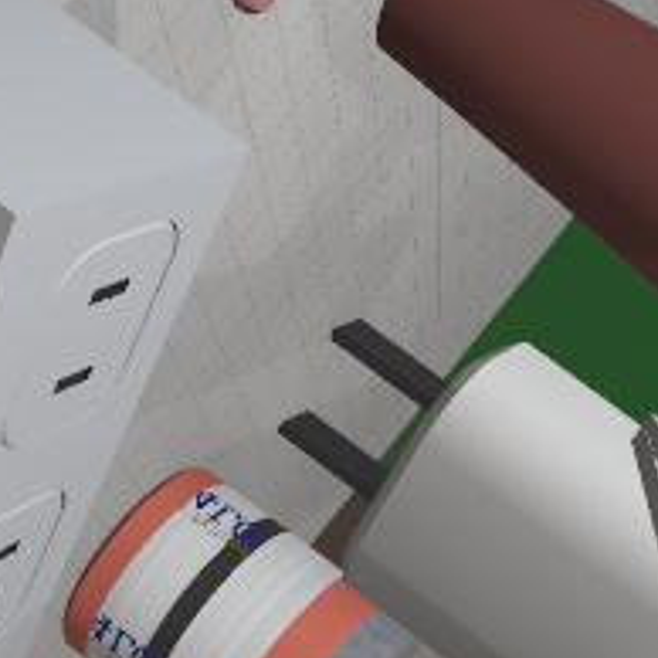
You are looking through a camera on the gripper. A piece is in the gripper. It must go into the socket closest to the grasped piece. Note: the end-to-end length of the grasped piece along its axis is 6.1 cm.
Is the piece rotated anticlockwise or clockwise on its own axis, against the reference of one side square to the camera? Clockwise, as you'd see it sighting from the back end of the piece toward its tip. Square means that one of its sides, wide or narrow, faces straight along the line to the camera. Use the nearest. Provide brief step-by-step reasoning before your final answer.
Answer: Across its tip, its midline runs from (288, 424) to (346, 321)
Square to the camera, that would run from (278, 425) to (354, 321)
So it's rolled about 25° anticlockwise
=> anticlockwise
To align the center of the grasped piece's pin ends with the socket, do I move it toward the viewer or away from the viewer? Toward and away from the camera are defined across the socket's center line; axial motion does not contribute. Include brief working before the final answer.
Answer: Tip at (316, 373), socket at (91, 336)
Gap along the axis ≈ 24.8 mm
Pushed straight in, it lands at (141, 243)
Its miss has a component of 14.7 px toward the viewer
Scale that way ≈ 3.52 px/mm
Offset = 14.7 / 3.52 = 4.2 mm
=> away
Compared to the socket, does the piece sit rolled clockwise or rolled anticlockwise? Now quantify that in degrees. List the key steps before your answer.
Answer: Across its tip, its midline runs from (288, 424) to (346, 321)
Matched to the socket, that would run from (291, 423) to (343, 322)
So it's rolled about 5° clockwise
=> clockwise, 5°
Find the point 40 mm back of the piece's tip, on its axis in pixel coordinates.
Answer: (608, 591)
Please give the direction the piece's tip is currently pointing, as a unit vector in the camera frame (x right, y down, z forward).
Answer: [-0.80, -0.60, 0.08]
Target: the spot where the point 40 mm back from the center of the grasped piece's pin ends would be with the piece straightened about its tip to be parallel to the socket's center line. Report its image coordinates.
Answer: (609, 590)
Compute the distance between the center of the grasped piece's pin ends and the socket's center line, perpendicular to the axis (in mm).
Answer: 12.5 mm
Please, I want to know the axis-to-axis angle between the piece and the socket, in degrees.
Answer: 0°
